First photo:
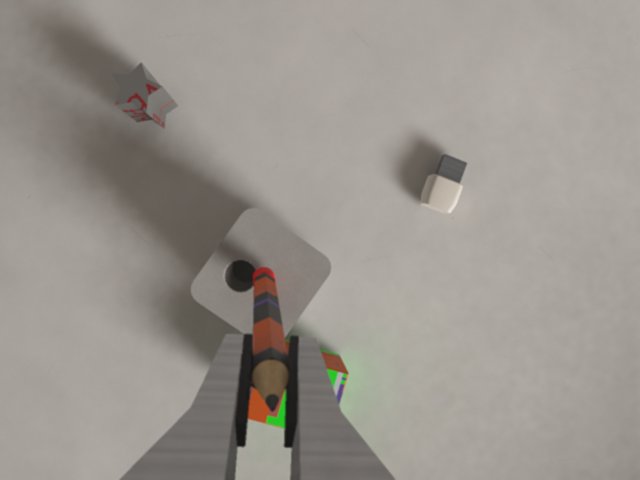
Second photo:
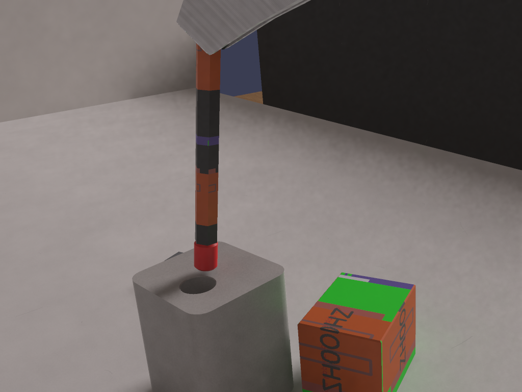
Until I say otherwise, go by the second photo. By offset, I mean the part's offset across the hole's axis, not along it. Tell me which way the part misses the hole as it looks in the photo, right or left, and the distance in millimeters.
Right, 4.3 millimeters
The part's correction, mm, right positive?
-4.3 mm
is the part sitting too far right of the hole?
yes
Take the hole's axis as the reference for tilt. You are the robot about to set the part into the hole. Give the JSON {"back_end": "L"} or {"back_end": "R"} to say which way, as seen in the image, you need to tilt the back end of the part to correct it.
{"back_end": "L"}
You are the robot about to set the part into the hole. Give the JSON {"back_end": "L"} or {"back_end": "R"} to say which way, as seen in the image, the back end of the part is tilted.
{"back_end": "R"}
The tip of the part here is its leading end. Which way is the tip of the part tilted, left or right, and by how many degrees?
Left, 7 degrees
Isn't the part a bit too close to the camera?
No
